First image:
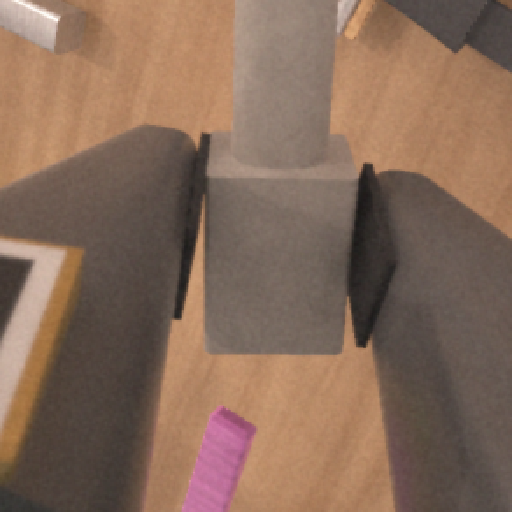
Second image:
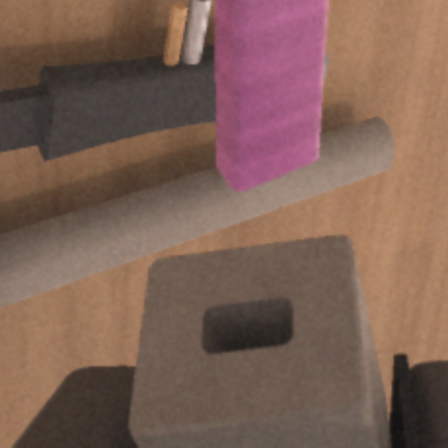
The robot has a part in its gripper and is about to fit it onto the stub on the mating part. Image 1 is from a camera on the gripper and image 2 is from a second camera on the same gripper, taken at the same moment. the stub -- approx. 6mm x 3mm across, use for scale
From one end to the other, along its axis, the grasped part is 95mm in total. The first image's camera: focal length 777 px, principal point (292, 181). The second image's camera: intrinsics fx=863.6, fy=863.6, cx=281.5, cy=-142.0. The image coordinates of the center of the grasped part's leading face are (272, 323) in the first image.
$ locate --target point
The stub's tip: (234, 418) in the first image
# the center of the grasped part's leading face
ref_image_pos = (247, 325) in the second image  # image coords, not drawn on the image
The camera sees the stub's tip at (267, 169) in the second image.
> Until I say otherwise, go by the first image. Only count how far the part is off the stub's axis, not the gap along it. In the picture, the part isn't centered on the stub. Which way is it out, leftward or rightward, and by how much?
Rightward, 0.8 mm

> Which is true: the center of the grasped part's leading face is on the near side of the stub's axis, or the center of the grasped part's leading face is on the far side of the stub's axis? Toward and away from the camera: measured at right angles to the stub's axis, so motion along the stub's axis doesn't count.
far side

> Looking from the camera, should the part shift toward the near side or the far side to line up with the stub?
Near side

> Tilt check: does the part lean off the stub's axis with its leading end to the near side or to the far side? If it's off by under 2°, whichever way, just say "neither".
near side

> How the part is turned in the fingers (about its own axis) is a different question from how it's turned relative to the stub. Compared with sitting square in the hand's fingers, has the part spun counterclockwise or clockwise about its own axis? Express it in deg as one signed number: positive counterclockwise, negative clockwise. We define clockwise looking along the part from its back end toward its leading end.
0

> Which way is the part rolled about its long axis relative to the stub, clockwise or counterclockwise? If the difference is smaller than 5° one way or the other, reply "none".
counterclockwise
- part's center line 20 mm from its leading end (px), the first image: (279, 170)
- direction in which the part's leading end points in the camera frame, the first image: [-0.05, 0.91, 0.42]
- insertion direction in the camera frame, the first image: [-0.26, 0.84, 0.48]
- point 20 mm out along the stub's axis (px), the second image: (260, 381)
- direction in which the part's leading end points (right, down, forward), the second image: [-0.18, -0.85, -0.50]
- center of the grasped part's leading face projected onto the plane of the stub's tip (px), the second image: (250, 156)
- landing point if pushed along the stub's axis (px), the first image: (242, 413)

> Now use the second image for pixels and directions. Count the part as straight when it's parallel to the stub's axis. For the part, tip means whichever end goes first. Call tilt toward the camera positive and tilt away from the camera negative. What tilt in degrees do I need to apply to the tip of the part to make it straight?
-6°

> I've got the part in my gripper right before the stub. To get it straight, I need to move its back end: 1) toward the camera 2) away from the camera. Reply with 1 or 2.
1
